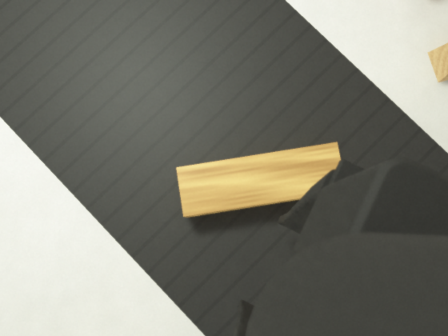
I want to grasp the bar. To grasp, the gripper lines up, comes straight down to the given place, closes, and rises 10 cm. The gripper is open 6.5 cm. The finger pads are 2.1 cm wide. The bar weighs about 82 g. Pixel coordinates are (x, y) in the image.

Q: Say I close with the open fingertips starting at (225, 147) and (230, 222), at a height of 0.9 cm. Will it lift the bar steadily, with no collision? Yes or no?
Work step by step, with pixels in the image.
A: Way in: clear.
The fingers overlap it by 1.7 cm from their tips.
Width at the pads: 4.1 cm
Once gripped, the pads press on it head-on.
Weight: about 82 g
Center of mass: (259, 181), 2.7 cm horizontally from the middle of where it's gripped
The pads can hold that.
Answer: Yes
